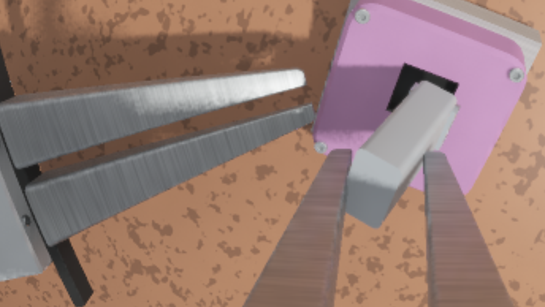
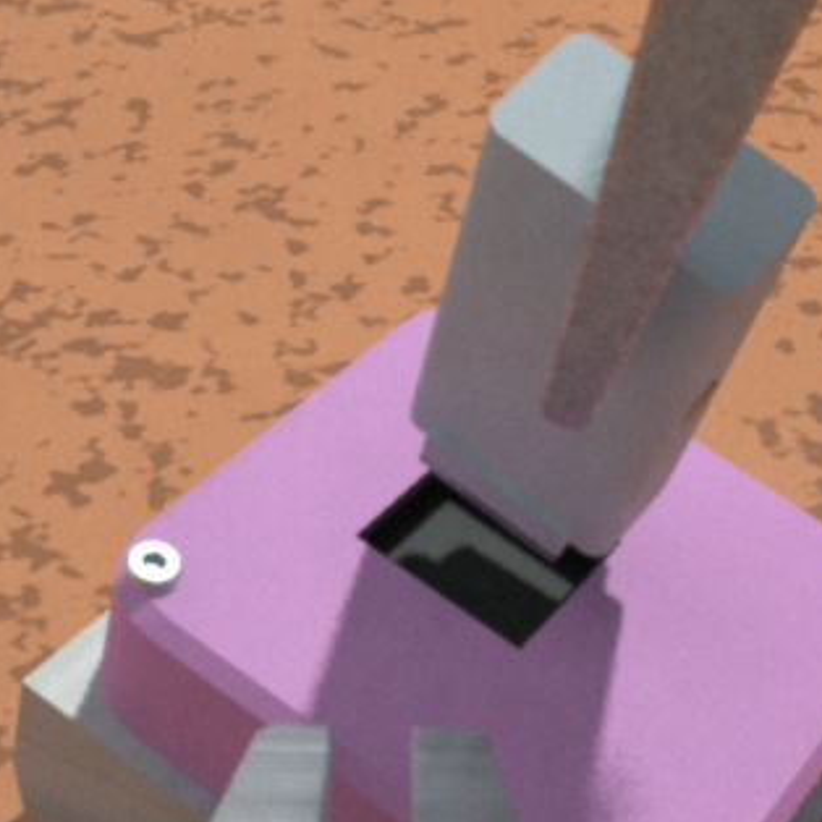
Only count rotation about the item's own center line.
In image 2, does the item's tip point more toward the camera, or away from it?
away
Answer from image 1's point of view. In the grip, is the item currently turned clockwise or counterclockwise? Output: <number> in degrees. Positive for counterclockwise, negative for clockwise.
-17.7
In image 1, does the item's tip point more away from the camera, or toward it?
away
